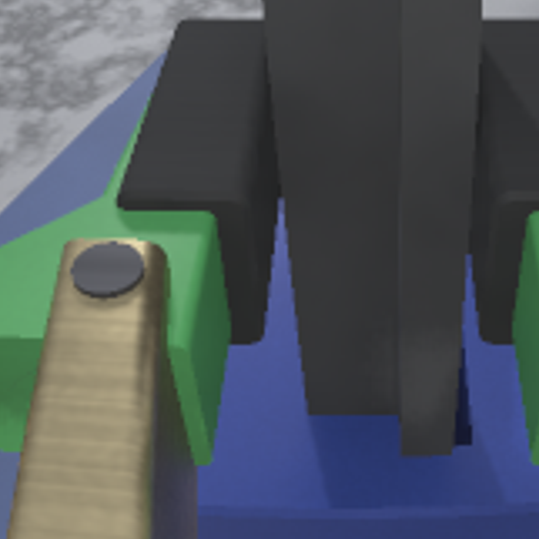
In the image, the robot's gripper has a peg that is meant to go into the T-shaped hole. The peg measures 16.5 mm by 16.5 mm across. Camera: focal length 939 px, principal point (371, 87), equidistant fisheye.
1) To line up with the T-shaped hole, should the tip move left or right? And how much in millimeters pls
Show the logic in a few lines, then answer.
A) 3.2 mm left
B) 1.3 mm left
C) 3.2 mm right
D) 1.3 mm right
Tip at (378, 398), T-shaped hole at (388, 382)
Gap along the axis ≈ 0.2 mm
Pushed straight in, it lands at (378, 399)
Its miss has a component of 10.9 px left
Scale that way ≈ 8.45 px/mm
Offset = 10.9 / 8.45 = 1.3 mm
Answer: D
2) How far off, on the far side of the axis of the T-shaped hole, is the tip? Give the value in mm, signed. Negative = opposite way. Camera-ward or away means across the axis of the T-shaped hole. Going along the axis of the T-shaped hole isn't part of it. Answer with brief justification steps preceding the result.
Tip at (378, 398), T-shaped hole at (388, 382)
Gap along the axis ≈ 0.2 mm
Pushed straight in, it lands at (378, 399)
Its miss has a component of 16.8 px closer to the camera
Scale that way ≈ 6.7 px/mm
Offset = 16.8 / 6.7 = 2.5 mm
Answer: -2.5
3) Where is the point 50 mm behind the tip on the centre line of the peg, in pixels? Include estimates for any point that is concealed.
(368, 35)
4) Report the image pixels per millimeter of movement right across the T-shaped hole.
8.4
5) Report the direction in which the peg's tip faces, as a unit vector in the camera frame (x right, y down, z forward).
[0.02, 0.82, 0.58]
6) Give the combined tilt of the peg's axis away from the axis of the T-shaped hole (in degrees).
0°
